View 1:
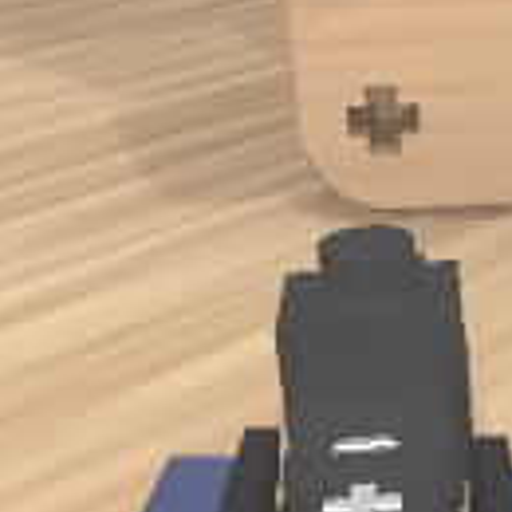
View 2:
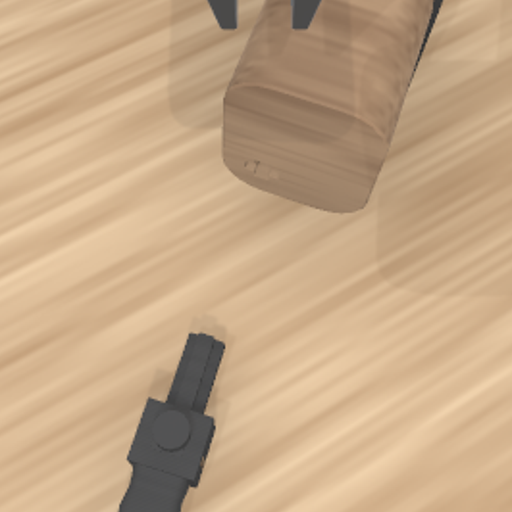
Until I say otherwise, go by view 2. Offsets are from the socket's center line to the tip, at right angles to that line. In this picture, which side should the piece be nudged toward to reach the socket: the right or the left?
It should be nudged toward the left.
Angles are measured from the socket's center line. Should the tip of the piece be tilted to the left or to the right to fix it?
The tip should be tilted to the right.
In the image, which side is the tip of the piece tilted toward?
Left
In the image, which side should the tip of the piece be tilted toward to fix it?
Right
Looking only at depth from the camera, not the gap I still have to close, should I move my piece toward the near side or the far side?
Toward the near side.
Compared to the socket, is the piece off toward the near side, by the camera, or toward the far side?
Toward the far side, 3.8 mm.
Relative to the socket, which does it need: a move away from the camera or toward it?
toward
